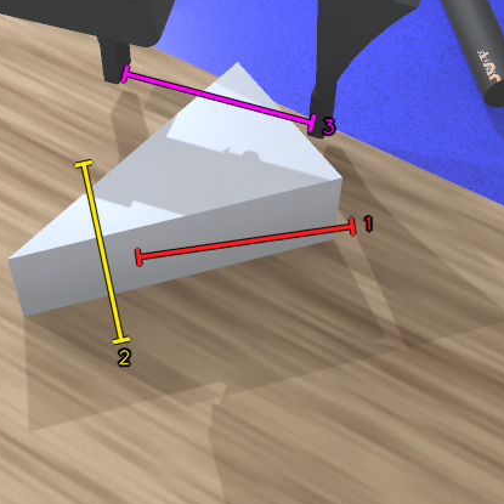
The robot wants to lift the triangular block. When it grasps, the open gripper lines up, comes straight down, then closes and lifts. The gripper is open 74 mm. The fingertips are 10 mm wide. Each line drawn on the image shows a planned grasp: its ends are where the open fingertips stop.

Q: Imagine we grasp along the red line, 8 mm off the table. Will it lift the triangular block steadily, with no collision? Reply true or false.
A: false
